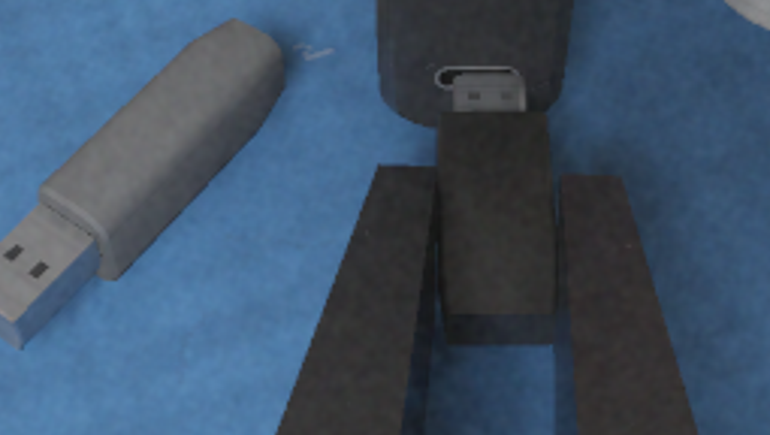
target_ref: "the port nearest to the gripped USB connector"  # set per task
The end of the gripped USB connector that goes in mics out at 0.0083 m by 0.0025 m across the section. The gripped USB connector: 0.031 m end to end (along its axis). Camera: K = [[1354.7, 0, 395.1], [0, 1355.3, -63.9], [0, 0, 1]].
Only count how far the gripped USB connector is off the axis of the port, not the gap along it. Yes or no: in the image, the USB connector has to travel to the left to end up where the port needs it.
Yes
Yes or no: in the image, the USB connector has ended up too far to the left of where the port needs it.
No
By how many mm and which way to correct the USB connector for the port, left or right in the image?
1.3 mm left
